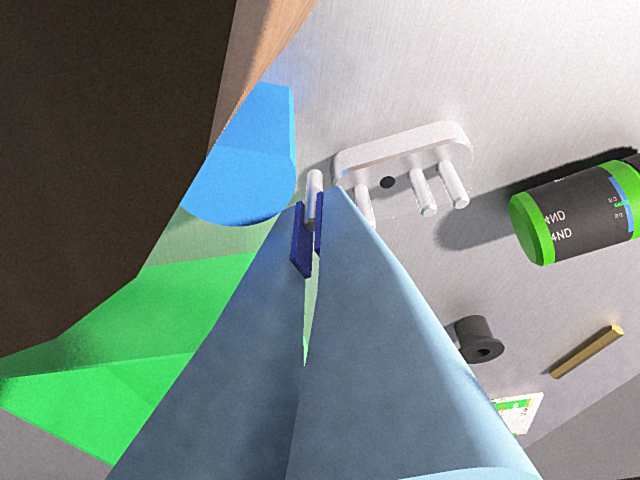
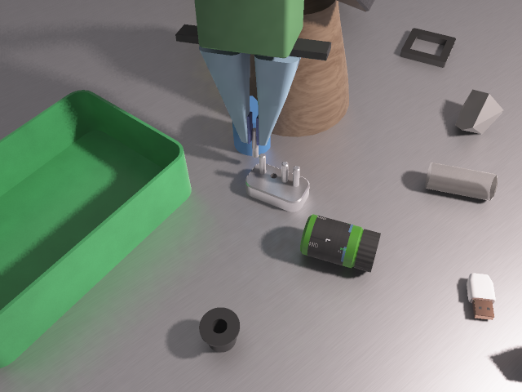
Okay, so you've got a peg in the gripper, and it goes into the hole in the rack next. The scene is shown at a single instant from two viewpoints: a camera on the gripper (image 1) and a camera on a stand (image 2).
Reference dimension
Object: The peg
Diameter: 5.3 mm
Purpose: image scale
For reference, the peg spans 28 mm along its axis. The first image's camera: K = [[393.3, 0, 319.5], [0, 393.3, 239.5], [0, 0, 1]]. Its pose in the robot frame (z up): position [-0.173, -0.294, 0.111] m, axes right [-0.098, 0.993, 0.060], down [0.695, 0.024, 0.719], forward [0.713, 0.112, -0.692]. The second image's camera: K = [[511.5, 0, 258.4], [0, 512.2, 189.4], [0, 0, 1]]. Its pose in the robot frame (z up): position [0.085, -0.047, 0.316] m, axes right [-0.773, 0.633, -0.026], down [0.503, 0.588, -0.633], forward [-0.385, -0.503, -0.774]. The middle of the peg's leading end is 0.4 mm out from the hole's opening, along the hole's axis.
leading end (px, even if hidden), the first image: (315, 174)
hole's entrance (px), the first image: (387, 182)
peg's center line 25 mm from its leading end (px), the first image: (312, 219)
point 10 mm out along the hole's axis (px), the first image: (392, 200)
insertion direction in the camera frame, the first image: [-0.06, -0.72, 0.69]
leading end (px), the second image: (255, 156)
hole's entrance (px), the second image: (273, 175)
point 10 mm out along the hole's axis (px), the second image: (273, 167)
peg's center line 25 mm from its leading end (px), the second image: (255, 132)
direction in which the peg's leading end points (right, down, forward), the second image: [0.01, 0.73, 0.69]
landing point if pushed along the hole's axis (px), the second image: (255, 156)
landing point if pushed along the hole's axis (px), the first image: (314, 174)
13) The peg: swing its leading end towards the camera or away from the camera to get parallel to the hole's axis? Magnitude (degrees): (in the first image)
towards, 6°
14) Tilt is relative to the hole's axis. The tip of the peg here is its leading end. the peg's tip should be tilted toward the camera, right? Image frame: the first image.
yes
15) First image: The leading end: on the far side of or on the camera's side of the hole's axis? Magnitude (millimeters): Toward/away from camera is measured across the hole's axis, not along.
camera's side, 10 mm
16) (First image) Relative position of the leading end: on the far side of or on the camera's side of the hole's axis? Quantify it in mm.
camera's side, 10 mm
